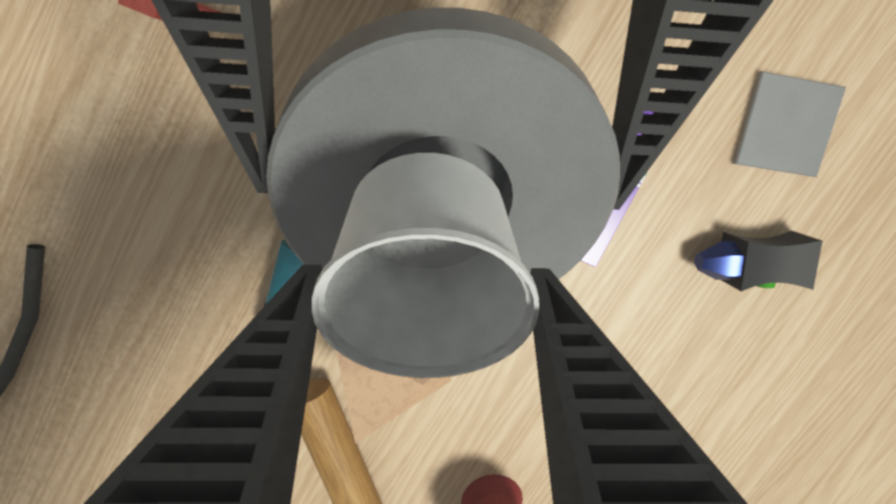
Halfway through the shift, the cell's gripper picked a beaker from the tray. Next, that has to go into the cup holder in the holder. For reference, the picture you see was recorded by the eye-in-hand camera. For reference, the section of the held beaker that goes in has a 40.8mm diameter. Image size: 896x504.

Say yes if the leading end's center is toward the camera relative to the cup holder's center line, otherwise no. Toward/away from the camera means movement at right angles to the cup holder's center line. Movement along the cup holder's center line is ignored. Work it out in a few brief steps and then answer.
Leading end at [427, 216], cup holder at [437, 202]
Gap along the axis ≈ 12.9 mm
Pushed straight in, it lands at [427, 187]
Its miss has a component of 14.6 px toward the camera
Scale that way ≈ 2.79 px/mm
Offset = 14.6 / 2.79 = 5.2 mm
Answer: yes
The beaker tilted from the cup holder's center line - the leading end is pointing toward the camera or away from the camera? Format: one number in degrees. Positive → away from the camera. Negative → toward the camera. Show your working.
If it were straight, the beaker would be seen about 39° from end-on
It's seen about 41° from end-on
Its rear end leans 41 - 39 = 2° away from the camera, so its leading end points toward the camera
Answer: -2
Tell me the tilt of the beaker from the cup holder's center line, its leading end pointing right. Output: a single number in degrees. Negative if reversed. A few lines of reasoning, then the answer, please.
Leading end at [427, 216]
30 mm back along its center line: [426, 302]
If it were straight, that would be at [429, 299]
The difference has a component of 3.2 px left
At about 4.38 px/mm, that's 3.2 / 4.38 = 0.7 mm
Its rear end leans asin(0.7 / 30) = 1° that way, so its leading end points right
Answer: 1
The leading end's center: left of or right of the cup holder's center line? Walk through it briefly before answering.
Leading end at [427, 216], cup holder at [437, 202]
Gap along the axis ≈ 12.9 mm
Pushed straight in, it lands at [427, 187]
Its miss has a component of 10.1 px left
Scale that way ≈ 3.47 px/mm
Offset = 10.1 / 3.47 = 2.9 mm
Answer: left
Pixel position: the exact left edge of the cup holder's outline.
[362, 204]
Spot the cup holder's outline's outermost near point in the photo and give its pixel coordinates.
[436, 136]
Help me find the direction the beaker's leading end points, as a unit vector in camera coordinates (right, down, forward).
[-0.02, -0.71, 0.71]
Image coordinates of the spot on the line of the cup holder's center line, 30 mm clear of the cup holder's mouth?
[440, 274]
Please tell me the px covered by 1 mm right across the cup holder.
3.4
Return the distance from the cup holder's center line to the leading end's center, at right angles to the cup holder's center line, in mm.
6.0 mm
